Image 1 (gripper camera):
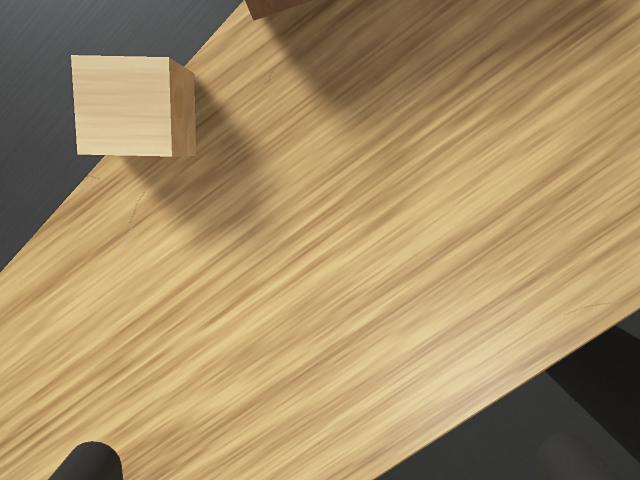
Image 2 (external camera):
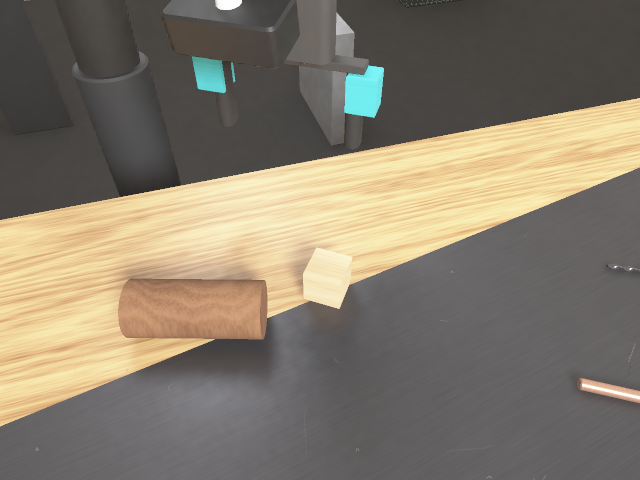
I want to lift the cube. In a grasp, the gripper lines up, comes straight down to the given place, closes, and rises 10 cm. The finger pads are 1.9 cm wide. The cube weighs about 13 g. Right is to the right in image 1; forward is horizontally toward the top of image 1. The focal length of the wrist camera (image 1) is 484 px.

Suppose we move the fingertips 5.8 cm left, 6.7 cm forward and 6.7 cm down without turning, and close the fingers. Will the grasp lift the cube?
Yes.

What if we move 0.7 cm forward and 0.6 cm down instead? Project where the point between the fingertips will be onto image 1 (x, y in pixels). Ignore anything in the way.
(328, 429)

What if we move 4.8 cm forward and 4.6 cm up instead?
(335, 349)

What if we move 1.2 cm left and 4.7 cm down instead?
(290, 376)

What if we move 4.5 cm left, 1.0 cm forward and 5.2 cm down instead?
(188, 341)
